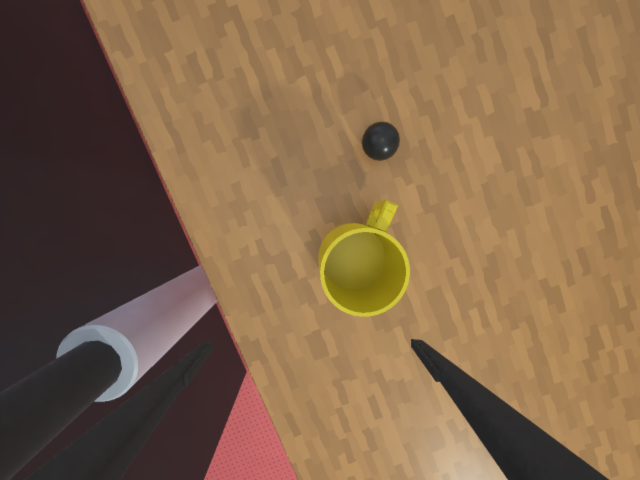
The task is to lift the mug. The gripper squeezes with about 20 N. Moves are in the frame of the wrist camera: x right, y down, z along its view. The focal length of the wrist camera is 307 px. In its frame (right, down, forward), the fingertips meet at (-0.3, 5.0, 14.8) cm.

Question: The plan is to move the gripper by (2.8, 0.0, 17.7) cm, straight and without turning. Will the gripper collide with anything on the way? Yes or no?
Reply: Yes

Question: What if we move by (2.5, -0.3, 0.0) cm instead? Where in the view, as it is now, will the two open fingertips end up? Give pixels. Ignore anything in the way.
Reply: (265, 338) and (461, 335)

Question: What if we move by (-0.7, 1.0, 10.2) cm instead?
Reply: (248, 314) and (365, 313)

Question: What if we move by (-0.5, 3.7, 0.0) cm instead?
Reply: (203, 422) and (400, 418)
